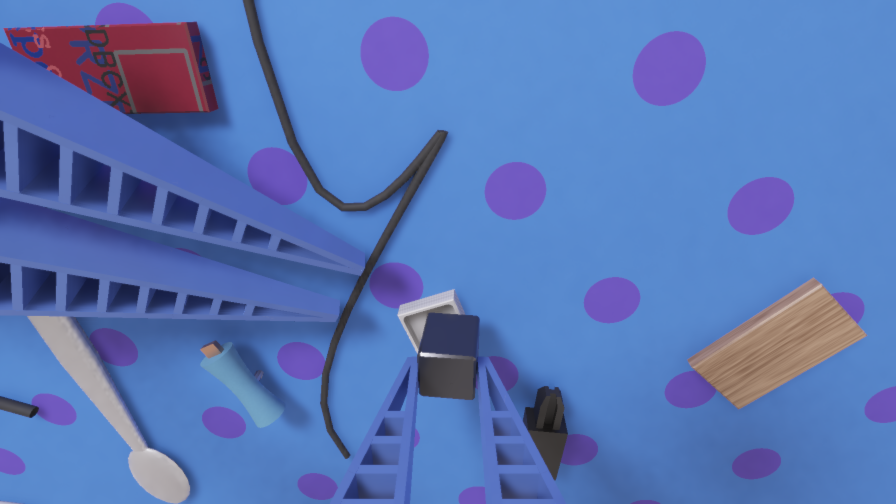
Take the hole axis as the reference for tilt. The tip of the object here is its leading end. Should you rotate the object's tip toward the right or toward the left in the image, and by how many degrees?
Toward the left, 3°
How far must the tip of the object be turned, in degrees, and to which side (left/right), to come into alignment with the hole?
3 degrees, left
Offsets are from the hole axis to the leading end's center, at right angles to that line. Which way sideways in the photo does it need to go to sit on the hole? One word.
left
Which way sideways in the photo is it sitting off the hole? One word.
right
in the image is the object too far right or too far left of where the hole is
too far right
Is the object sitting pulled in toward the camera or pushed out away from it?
Pulled in toward the camera, 2 mm.
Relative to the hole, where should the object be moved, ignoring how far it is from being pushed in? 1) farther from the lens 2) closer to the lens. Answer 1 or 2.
1
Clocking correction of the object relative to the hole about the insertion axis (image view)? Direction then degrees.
CCW 21 deg
